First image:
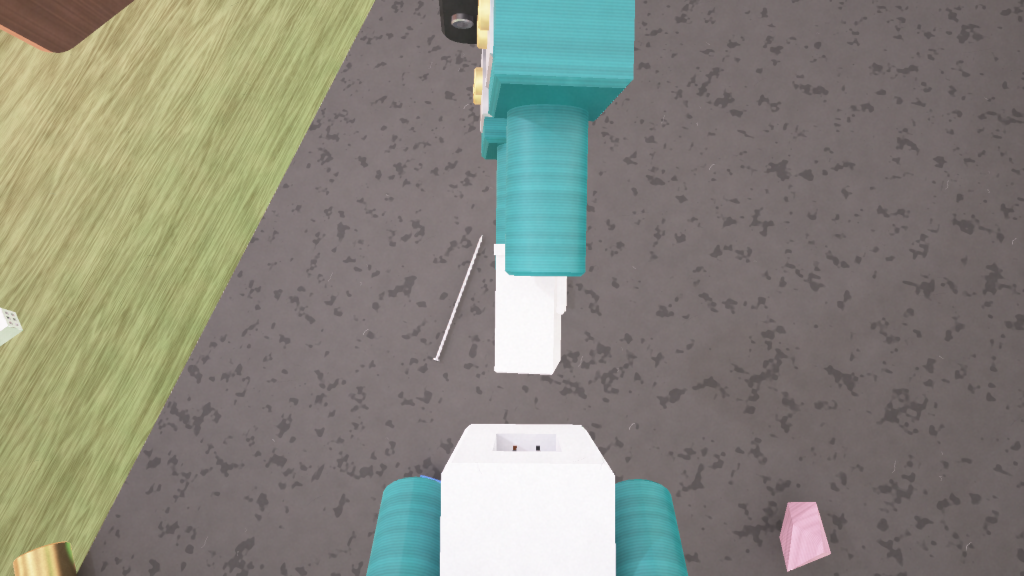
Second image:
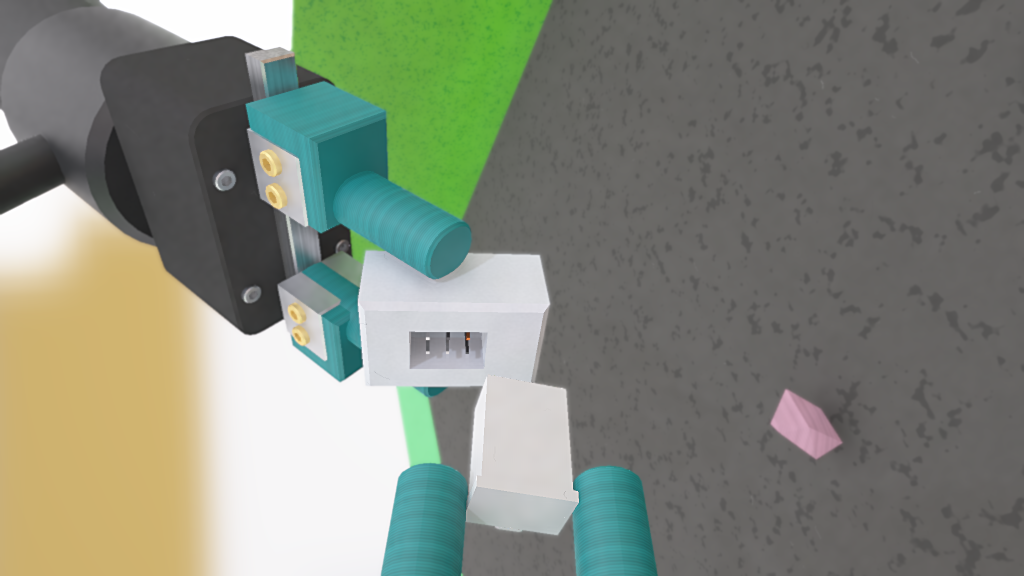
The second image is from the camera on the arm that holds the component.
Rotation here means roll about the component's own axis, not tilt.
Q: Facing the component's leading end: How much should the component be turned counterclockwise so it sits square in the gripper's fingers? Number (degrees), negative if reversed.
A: -14
